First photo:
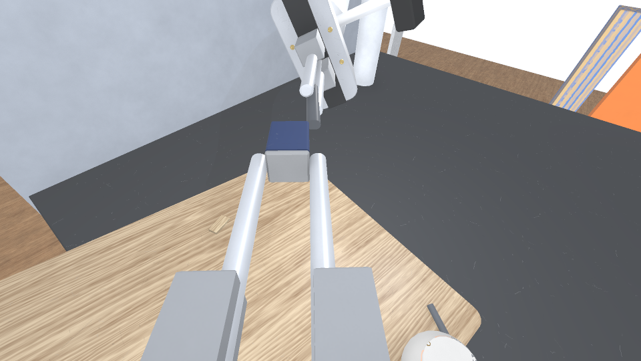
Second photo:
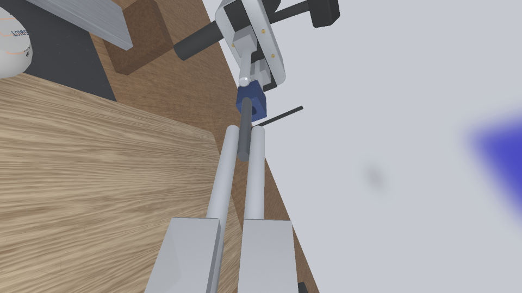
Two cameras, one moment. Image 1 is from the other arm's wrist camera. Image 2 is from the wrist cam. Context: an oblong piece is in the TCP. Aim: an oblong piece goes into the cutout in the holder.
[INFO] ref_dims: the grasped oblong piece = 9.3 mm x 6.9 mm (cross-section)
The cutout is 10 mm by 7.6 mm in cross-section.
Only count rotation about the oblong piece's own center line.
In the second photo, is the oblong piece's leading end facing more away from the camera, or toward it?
away
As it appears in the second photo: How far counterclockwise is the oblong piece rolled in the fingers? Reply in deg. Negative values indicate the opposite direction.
24
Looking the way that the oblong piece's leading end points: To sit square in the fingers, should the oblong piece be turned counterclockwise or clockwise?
clockwise
